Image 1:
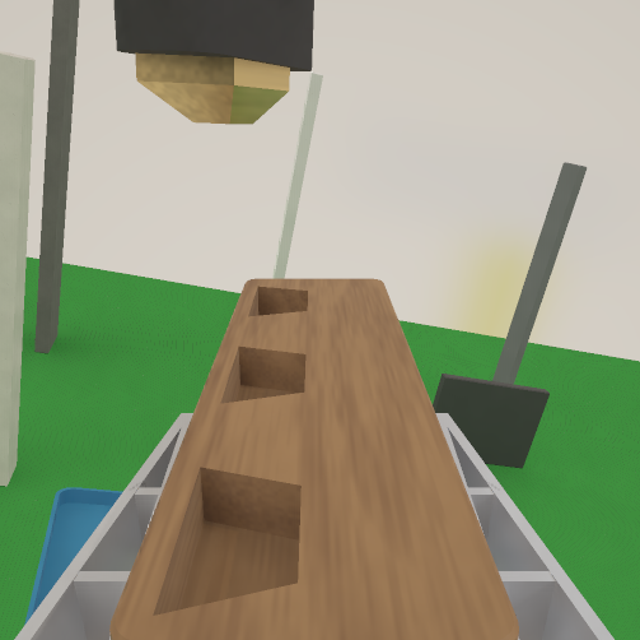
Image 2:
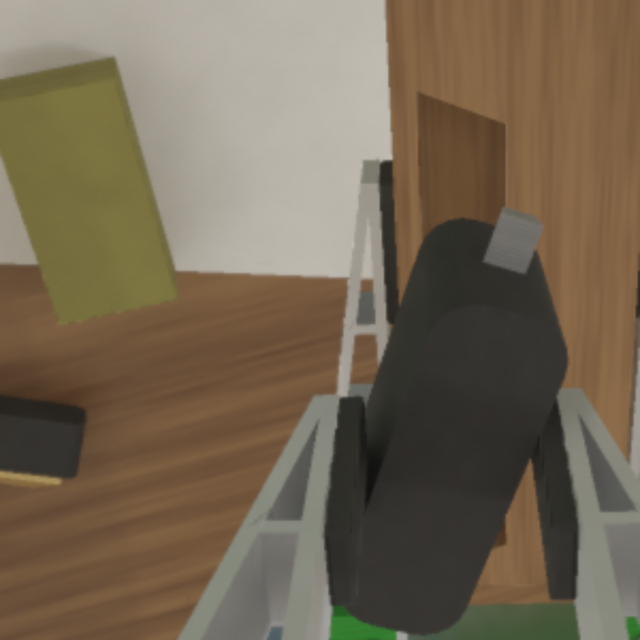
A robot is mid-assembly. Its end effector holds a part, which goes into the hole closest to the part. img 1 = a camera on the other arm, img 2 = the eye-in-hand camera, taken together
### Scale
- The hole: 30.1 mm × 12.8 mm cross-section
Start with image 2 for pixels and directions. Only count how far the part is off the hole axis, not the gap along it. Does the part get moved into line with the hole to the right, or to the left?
right
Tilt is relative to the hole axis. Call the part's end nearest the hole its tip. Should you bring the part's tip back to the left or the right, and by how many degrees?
The right, 2°
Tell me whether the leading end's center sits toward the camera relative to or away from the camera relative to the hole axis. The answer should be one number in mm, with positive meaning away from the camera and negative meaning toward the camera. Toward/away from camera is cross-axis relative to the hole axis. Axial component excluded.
5
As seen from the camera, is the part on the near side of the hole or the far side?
far
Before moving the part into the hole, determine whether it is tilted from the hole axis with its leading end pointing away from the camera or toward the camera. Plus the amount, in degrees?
0°
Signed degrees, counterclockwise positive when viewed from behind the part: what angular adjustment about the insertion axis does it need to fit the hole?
+20
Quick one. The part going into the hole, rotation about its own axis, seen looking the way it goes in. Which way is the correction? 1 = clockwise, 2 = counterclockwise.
2
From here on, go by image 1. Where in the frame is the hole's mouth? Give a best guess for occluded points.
(267, 371)
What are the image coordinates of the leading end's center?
(226, 123)
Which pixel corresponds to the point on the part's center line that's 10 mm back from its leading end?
(226, 42)
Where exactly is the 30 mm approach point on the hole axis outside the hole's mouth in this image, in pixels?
(262, 185)
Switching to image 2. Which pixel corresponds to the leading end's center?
(434, 349)
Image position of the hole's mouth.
(463, 194)
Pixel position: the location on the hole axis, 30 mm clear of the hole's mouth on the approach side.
(469, 277)
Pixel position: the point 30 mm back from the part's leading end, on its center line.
(447, 482)
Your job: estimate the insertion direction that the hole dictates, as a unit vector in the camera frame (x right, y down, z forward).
[-0.01, -0.53, 0.85]
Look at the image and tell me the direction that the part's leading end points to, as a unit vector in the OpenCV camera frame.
[-0.05, -0.52, 0.85]
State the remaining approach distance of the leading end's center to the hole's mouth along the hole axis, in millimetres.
39 mm
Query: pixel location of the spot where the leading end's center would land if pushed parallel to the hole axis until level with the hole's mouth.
(433, 230)
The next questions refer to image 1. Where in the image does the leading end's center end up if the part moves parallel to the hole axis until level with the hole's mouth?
(238, 382)
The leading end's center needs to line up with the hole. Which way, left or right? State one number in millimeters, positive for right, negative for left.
5
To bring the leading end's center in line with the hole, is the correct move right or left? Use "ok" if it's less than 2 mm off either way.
Right
